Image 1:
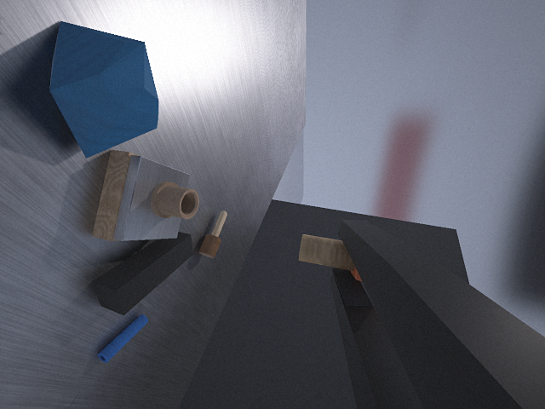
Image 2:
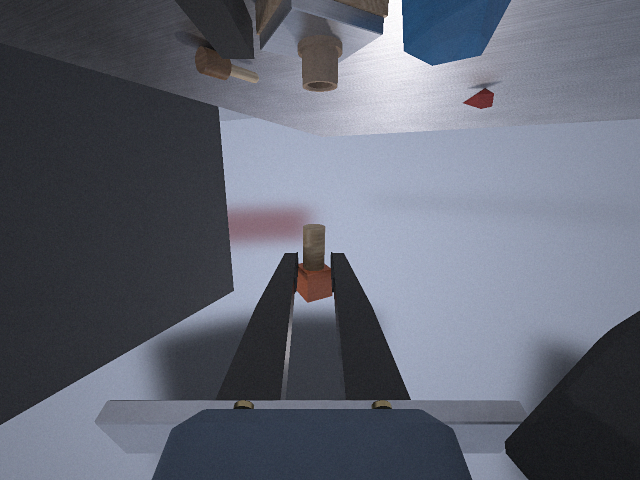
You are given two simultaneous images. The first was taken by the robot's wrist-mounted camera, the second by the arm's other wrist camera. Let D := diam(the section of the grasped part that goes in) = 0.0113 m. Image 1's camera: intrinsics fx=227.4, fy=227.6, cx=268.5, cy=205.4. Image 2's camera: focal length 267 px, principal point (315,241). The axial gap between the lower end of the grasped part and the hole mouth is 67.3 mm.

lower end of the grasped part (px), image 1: (300,247)
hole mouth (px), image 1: (189,204)
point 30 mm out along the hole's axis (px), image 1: (237,213)
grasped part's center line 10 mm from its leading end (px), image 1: (324,251)
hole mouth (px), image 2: (319,86)
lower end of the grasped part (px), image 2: (314,226)
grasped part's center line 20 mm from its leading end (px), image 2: (313,263)
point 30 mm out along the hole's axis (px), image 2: (319,151)
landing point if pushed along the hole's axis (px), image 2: (313,77)
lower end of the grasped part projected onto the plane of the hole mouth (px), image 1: (173,219)
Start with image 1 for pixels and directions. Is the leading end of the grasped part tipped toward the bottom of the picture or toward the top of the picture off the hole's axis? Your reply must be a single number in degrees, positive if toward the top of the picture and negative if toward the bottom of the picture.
-2
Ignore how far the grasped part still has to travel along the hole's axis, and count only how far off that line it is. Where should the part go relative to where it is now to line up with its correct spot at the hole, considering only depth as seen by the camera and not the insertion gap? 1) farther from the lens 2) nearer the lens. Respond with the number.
1
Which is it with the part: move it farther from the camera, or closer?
Move it farther from the camera, 10 mm.
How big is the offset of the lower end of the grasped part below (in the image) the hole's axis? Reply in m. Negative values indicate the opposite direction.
+0.010
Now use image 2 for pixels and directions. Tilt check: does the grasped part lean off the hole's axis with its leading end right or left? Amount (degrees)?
right, 1 degree
